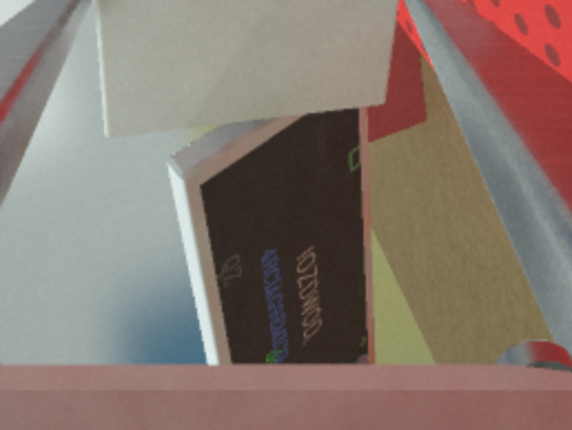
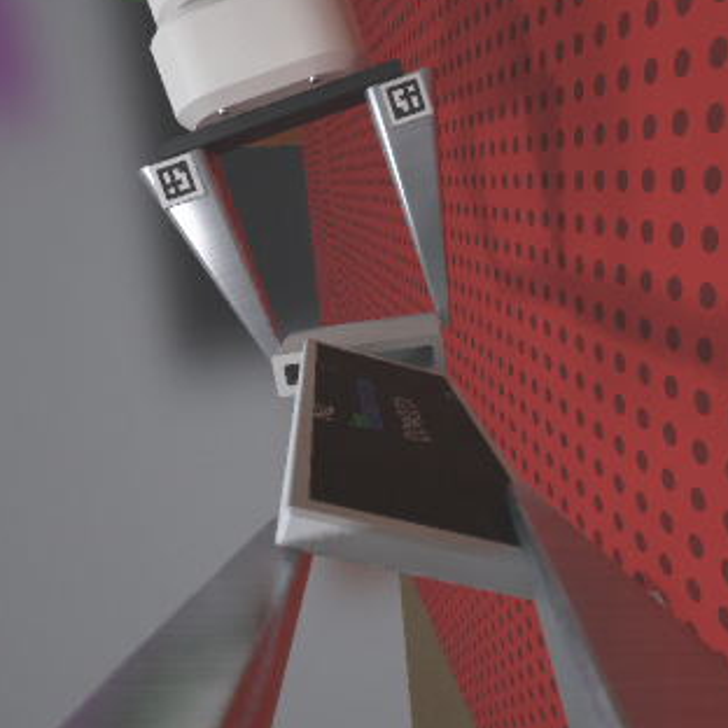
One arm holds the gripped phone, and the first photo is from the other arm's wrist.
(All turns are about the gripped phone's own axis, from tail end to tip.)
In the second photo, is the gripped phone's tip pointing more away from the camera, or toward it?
Away
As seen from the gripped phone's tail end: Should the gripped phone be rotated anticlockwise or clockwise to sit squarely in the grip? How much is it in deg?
Anticlockwise, 18 degrees
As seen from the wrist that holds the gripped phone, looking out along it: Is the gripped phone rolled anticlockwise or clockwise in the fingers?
Clockwise
